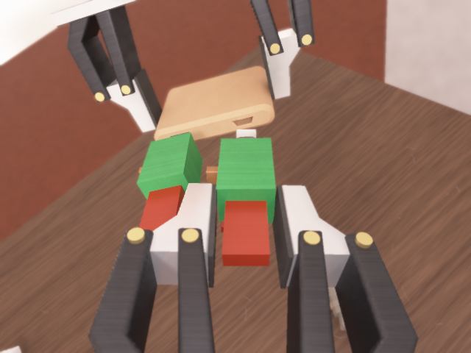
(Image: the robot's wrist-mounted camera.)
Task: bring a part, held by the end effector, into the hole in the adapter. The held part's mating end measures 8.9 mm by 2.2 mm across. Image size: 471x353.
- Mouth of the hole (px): [243, 122]
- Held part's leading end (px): [246, 131]
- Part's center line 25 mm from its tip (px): [246, 164]
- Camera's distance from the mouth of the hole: 16.4 cm
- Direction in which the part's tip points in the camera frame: [0.03, -0.66, 0.75]
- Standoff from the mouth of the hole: 12.3 mm
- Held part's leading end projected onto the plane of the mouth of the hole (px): [245, 118]
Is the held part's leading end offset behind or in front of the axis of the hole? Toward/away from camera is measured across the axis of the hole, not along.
In front
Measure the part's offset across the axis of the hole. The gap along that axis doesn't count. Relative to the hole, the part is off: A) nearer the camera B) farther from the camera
A
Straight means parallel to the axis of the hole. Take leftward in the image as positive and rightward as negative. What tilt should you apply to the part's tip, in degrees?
2°
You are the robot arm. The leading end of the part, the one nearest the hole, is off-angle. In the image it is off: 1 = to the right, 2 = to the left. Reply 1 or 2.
1
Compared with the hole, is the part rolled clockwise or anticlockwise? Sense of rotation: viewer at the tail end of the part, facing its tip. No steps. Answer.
Clockwise
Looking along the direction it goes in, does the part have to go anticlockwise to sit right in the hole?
Yes
